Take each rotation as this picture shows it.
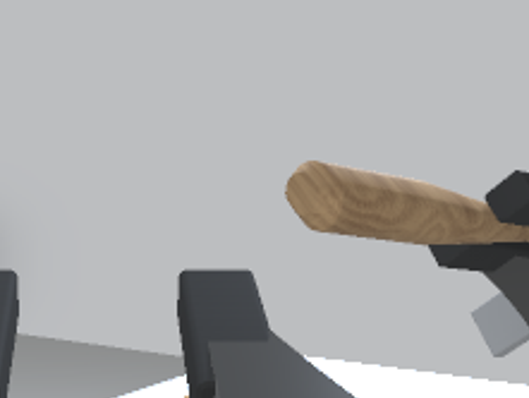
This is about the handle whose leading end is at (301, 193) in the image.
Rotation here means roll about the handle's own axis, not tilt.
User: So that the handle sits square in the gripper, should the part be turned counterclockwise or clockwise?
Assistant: clockwise

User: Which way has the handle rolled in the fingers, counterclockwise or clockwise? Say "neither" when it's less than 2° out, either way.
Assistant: counterclockwise
